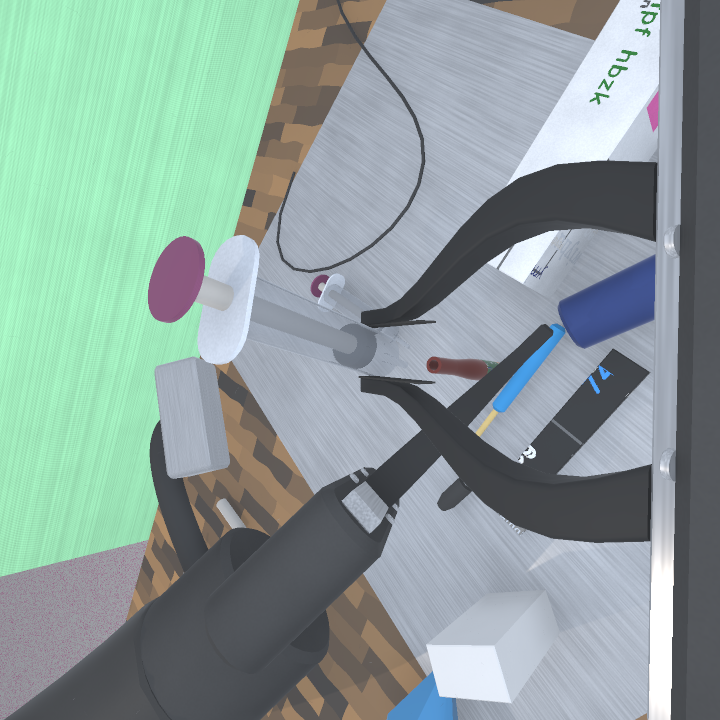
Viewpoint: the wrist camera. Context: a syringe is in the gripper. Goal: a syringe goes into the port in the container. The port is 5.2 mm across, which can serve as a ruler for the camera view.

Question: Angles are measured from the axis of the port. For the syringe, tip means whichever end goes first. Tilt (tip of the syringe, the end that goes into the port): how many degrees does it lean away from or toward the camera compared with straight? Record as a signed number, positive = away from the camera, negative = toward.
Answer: 3°
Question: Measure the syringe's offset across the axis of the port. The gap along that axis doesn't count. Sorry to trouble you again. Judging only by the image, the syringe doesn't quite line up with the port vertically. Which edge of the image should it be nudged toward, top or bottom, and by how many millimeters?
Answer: Top, 1 mm
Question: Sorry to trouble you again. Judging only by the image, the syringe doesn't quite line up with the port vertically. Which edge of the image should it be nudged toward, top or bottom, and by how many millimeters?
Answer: Top, 1 mm
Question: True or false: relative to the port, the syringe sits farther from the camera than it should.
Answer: False
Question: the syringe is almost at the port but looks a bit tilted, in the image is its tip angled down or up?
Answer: its tip is angled down.
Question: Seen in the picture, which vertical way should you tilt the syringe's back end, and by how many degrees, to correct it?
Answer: Down, 8°
